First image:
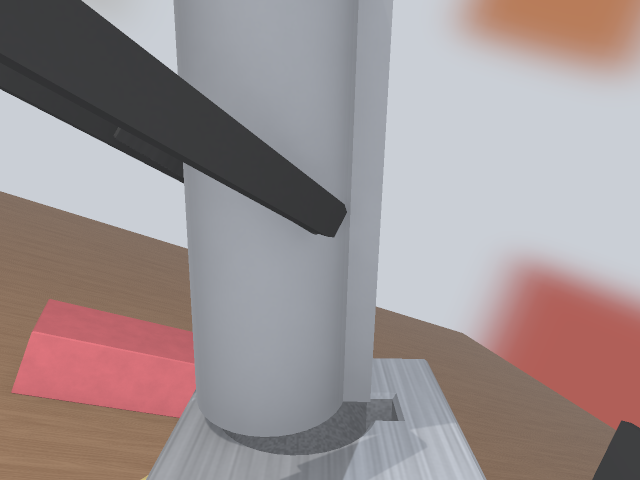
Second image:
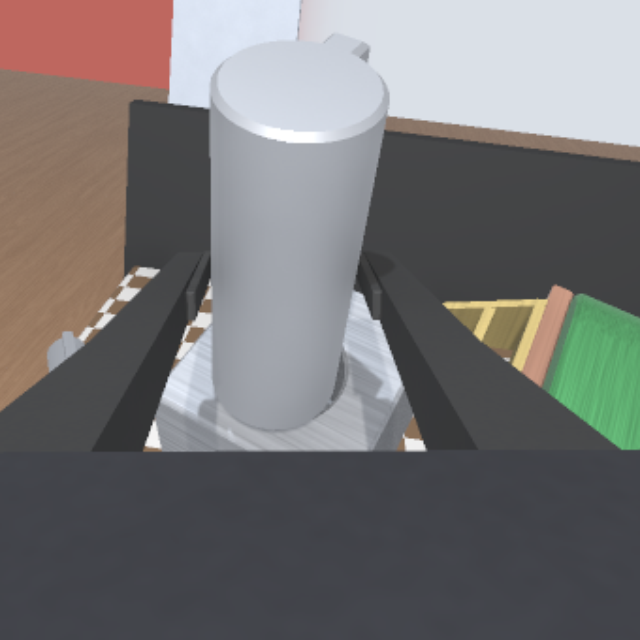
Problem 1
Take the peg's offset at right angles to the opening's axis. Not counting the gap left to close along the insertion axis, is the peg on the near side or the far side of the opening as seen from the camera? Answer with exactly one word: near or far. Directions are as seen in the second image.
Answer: near

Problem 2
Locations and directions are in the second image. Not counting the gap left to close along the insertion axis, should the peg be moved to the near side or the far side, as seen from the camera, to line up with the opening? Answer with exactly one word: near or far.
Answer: far

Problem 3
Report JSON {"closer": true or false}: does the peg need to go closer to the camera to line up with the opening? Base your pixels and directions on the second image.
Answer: {"closer": false}

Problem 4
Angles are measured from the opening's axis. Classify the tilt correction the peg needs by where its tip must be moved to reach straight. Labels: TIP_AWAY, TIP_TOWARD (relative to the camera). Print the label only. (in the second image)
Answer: TIP_TOWARD

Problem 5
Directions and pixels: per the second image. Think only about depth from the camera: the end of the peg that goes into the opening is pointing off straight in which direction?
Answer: Away from the camera

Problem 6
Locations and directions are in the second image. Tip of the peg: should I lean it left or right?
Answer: Right.

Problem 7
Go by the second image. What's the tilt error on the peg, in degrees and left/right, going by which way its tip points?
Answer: 4° left

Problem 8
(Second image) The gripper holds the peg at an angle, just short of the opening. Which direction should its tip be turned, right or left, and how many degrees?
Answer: Right, 4 degrees

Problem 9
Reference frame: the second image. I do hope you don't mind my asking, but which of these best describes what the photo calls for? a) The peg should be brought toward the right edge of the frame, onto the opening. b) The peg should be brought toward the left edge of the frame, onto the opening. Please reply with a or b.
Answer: a

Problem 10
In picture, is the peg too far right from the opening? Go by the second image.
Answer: No

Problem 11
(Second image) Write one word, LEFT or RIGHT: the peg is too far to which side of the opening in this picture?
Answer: LEFT
